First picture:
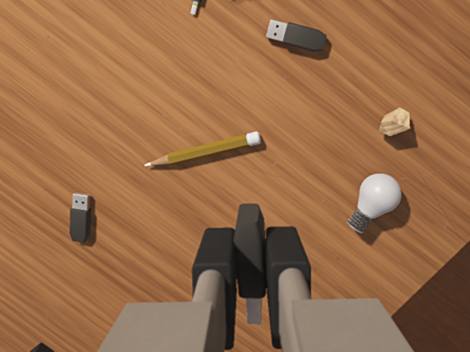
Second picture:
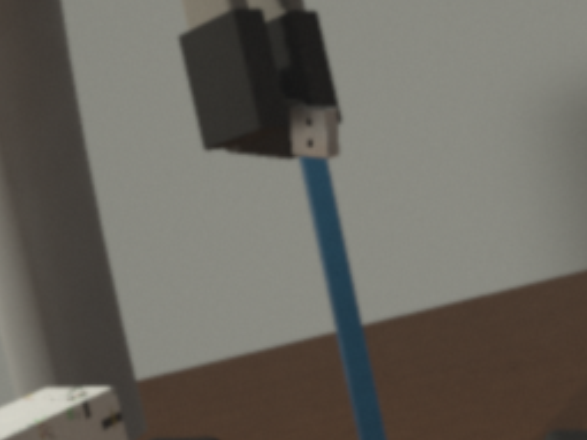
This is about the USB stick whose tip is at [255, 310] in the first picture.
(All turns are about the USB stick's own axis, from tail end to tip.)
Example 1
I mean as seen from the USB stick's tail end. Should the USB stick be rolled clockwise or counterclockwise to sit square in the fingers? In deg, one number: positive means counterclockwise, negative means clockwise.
+5
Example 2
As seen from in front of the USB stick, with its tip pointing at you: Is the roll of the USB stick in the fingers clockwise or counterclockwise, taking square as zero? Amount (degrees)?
Counterclockwise, 5°
